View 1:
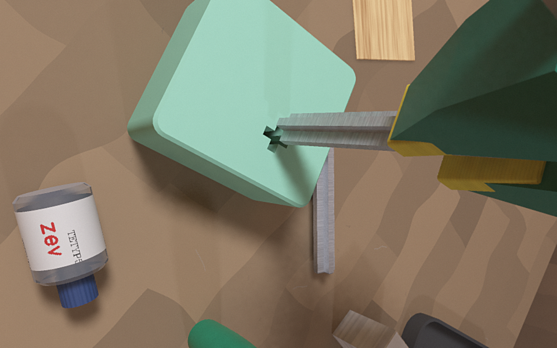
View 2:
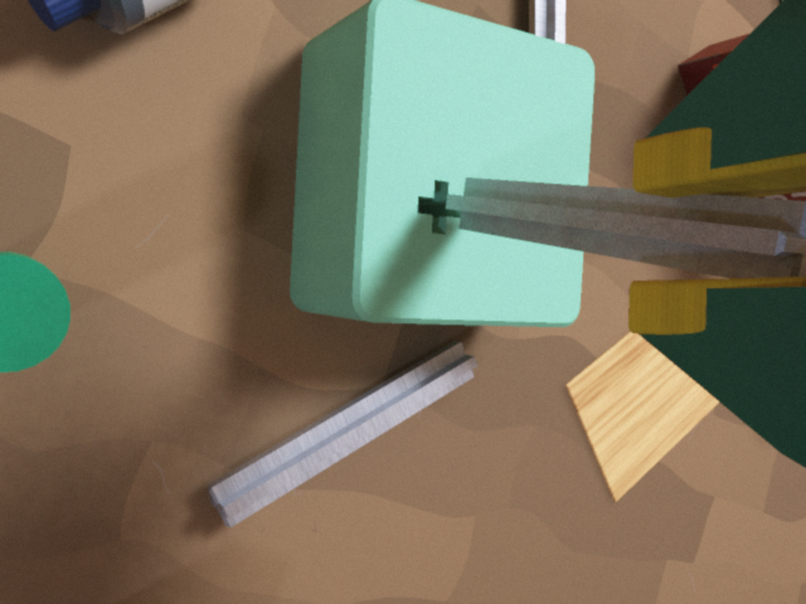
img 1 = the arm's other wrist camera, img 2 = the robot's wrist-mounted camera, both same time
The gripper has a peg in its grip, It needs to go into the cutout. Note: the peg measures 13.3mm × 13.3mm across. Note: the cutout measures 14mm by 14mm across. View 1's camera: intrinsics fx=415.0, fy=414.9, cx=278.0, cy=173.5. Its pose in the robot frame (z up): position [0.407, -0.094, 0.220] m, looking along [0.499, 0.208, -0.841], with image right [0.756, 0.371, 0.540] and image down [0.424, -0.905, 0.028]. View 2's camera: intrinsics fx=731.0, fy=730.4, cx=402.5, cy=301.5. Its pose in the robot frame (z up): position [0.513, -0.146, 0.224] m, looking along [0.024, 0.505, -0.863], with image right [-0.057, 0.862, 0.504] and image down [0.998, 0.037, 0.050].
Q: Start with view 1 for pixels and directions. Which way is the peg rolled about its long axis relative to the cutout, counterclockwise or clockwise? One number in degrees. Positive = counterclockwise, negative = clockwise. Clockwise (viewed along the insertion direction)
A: 0
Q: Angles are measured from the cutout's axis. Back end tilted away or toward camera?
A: away
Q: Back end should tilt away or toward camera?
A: toward
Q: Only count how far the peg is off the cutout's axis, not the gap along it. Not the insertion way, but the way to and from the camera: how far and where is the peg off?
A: 1.1 mm too far from the camera
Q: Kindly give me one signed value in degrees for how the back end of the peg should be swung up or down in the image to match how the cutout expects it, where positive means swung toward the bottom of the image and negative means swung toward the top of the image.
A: -5°
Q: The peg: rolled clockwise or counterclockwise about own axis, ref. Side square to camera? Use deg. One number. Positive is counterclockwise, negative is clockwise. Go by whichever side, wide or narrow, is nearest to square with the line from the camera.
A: -28
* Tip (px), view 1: (286, 128)
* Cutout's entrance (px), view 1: (276, 137)
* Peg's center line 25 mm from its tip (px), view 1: (328, 129)
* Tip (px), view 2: (466, 203)
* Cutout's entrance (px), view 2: (440, 207)
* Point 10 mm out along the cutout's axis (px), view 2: (461, 204)
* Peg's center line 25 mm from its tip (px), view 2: (526, 211)
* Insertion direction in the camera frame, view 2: [-0.50, -0.05, 0.86]
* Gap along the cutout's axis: 7.2 mm
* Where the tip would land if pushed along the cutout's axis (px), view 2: (450, 205)
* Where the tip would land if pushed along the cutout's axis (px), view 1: (277, 129)
